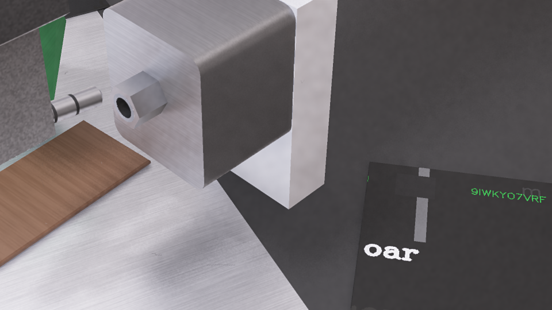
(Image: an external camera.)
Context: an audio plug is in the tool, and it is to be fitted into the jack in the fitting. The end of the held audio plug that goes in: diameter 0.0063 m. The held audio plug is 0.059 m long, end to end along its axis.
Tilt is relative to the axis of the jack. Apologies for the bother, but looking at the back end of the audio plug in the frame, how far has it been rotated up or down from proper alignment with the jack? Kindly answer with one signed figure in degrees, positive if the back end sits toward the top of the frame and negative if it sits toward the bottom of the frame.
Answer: +7°
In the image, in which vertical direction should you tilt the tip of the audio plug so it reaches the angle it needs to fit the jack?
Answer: Up
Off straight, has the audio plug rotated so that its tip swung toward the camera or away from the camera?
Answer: Away from the camera
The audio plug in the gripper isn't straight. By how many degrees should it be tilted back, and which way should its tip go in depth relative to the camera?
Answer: 4°, tip toward the camera
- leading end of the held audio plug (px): (98, 95)
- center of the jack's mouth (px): (123, 107)
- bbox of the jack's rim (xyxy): [116, 97, 131, 118]
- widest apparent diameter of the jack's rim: 23 px
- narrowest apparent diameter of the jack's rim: 11 px
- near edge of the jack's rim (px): (128, 105)
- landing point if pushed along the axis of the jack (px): (112, 87)
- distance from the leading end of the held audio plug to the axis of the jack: 6.9 mm
